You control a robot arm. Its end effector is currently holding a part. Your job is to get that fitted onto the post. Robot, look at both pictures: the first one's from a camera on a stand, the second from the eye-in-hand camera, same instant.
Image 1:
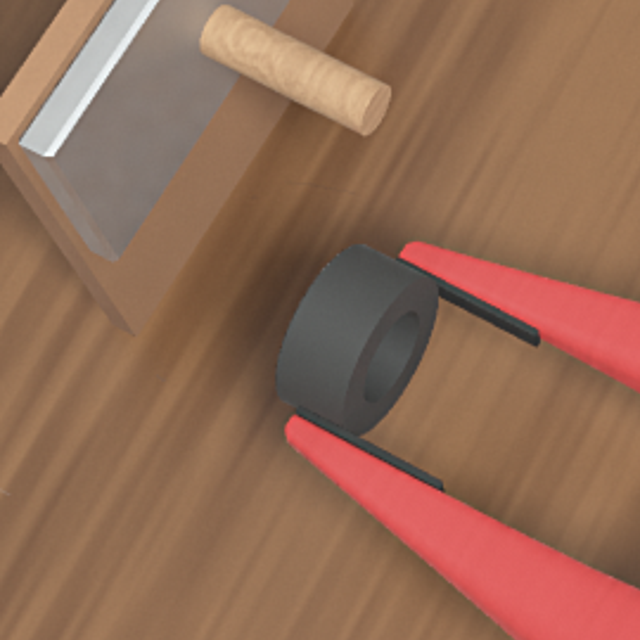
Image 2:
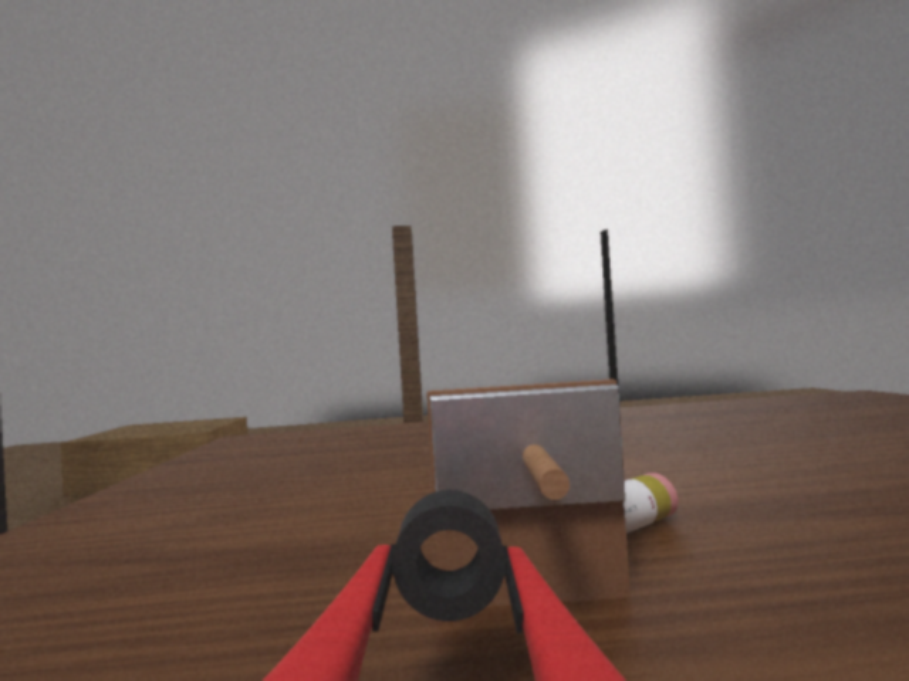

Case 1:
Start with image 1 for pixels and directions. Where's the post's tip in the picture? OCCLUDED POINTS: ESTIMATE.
(375, 110)

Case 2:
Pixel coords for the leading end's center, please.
(324, 323)

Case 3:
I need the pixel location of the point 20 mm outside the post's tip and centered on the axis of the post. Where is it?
(472, 159)

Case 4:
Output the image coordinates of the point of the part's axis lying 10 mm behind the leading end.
(372, 347)

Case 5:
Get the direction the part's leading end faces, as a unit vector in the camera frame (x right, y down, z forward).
[-0.88, -0.44, 0.17]

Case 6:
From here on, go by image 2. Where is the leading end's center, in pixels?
(449, 540)

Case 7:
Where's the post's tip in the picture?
(554, 484)

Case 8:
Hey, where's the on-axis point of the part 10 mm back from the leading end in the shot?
(449, 556)

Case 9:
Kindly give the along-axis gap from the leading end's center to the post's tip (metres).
0.0089 m

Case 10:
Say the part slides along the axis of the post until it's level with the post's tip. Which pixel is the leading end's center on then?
(449, 527)

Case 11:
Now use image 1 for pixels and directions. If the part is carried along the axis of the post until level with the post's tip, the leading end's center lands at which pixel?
(282, 301)

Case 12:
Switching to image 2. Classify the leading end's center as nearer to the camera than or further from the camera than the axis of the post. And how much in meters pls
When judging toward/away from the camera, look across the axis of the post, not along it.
further, 0.0034 m

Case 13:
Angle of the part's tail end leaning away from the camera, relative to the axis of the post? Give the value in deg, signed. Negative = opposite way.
-1.5

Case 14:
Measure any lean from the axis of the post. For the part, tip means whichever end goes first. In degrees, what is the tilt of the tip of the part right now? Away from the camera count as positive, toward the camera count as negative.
+1.5°

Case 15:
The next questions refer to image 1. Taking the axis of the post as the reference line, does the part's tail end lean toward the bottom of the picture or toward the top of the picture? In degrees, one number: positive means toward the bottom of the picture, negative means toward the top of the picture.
-0.6
